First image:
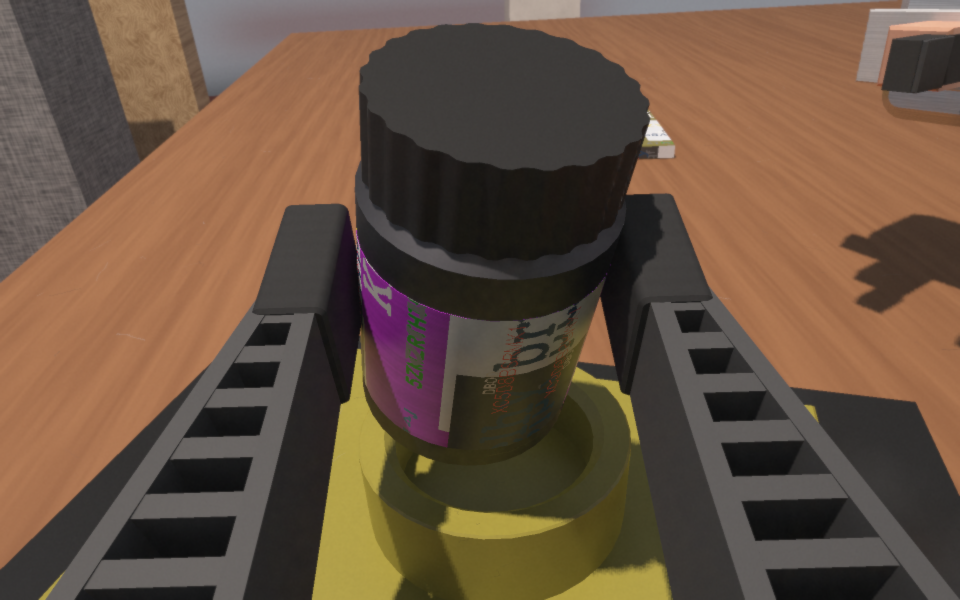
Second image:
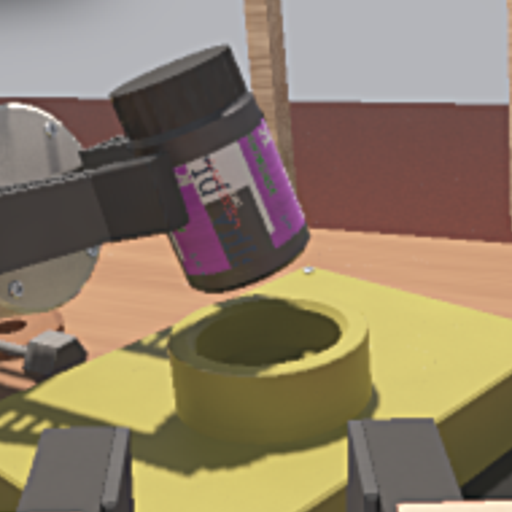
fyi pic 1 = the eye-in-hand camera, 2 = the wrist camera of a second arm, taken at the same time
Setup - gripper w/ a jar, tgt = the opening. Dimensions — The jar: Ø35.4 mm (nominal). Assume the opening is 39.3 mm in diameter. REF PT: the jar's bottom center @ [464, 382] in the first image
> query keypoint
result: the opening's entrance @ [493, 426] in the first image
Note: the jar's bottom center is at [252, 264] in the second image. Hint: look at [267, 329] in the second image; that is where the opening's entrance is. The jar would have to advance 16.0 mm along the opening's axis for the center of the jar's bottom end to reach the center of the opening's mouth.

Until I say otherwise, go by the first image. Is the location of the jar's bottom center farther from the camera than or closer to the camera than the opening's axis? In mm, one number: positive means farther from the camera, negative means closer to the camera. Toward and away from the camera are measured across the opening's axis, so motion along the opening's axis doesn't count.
-6.0
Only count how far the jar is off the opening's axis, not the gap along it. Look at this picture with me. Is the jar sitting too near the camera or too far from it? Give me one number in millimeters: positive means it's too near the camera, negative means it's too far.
+6.0 mm
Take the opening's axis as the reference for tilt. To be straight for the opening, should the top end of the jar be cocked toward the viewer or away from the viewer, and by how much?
Away from the viewer, 15°
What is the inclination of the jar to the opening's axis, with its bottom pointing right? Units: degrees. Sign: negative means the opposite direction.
-8
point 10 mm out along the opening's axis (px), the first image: [491, 386]
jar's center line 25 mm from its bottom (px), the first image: [478, 281]
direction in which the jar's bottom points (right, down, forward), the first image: [-0.10, 0.69, 0.71]
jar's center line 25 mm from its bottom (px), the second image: [216, 181]
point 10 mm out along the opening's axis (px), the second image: [264, 294]
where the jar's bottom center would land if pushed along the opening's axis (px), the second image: [257, 319]
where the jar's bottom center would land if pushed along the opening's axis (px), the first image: [468, 448]
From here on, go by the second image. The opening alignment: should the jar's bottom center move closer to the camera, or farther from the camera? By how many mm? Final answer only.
7.4 mm closer
